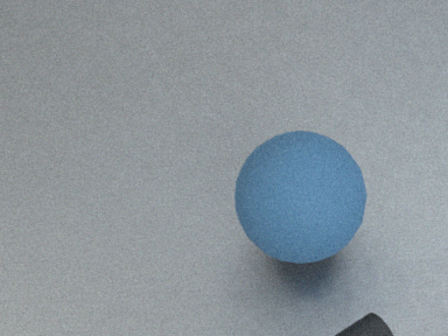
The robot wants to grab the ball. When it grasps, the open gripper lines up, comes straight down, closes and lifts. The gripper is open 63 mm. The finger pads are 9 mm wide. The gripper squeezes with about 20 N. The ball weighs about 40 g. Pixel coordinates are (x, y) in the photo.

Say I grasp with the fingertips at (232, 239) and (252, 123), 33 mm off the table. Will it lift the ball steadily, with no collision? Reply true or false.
false
